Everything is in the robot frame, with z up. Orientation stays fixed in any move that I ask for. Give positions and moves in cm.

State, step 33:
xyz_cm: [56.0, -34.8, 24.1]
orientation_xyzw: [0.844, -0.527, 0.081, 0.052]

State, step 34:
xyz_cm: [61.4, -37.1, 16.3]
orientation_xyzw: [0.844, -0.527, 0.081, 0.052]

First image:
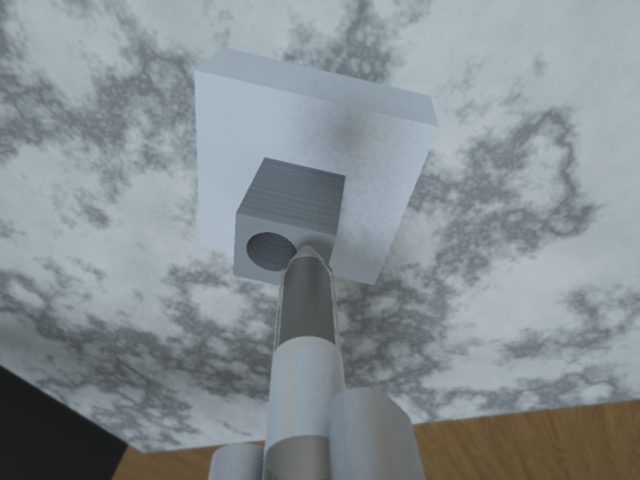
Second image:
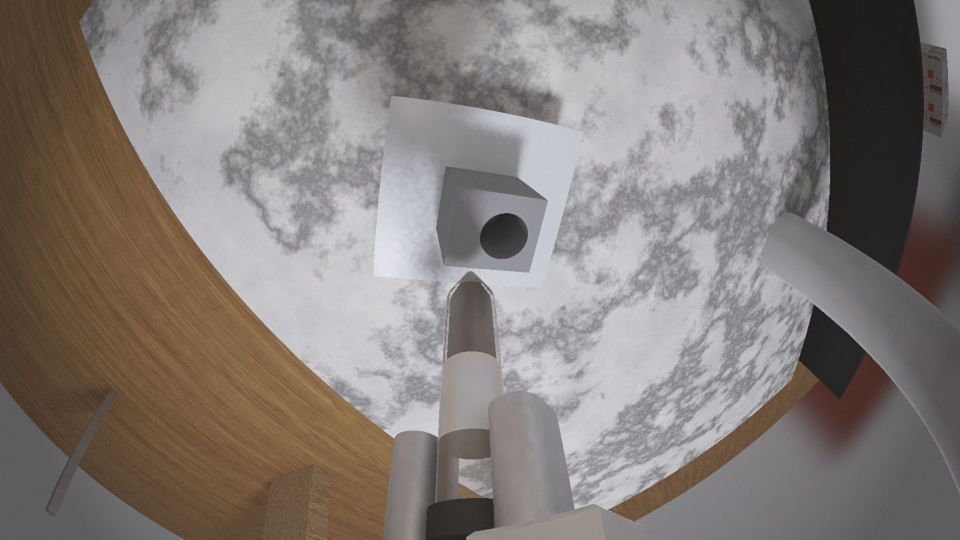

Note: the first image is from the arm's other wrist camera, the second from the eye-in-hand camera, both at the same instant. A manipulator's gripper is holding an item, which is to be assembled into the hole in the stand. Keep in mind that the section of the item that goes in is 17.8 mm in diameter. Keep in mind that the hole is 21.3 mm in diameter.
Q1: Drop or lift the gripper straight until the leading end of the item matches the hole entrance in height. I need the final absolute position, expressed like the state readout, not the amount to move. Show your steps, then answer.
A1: Now at [61.4, -37.1, 16.3]
Move by [0.0, 0.0, -1.0]
x: 61.4 + 0.0 = 61.4
y: -37.1 + 0.0 = -37.1
z: 16.3 - 1.0 = 15.3
So: [61.4, -37.1, 15.3]
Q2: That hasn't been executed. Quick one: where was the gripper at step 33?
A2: [56.0, -34.8, 24.1]
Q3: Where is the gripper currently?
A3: [61.4, -37.1, 16.3]
